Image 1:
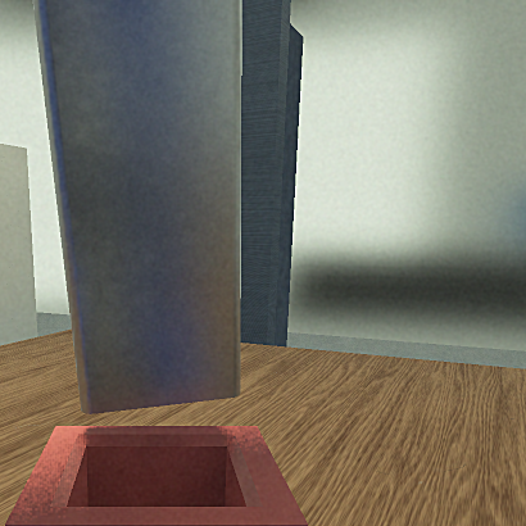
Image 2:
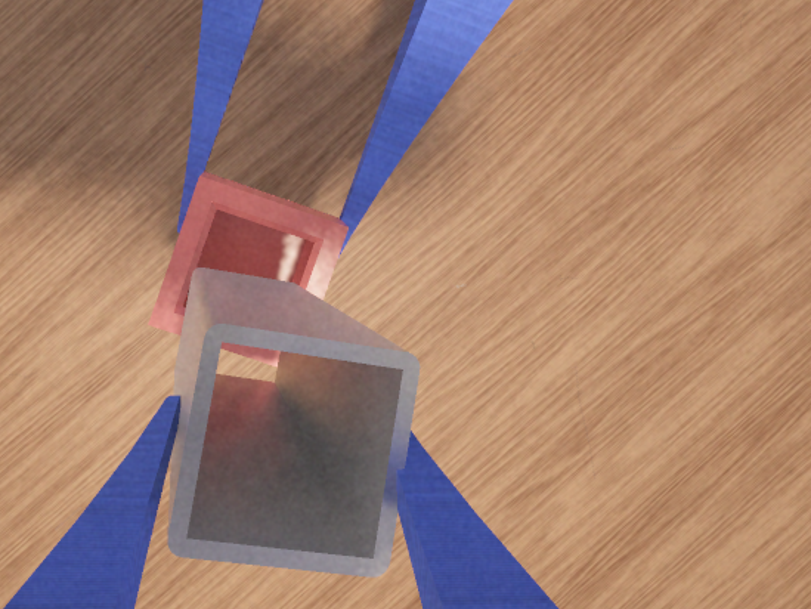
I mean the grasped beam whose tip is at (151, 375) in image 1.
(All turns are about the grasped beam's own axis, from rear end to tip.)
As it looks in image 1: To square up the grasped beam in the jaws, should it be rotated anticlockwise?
Yes

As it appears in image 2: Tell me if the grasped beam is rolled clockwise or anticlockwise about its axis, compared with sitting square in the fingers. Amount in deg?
Clockwise, 11°

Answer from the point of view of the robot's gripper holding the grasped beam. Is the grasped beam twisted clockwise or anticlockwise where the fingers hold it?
Clockwise

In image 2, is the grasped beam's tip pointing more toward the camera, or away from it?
Away
